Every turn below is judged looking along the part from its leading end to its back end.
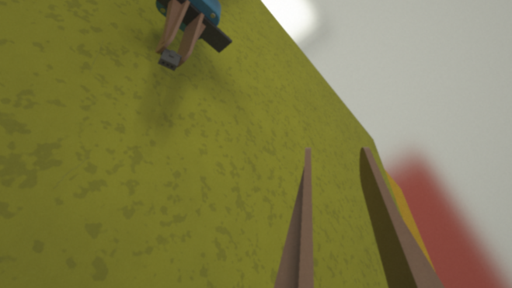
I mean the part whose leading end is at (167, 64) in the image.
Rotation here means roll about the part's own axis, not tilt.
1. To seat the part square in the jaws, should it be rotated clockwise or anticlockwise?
clockwise
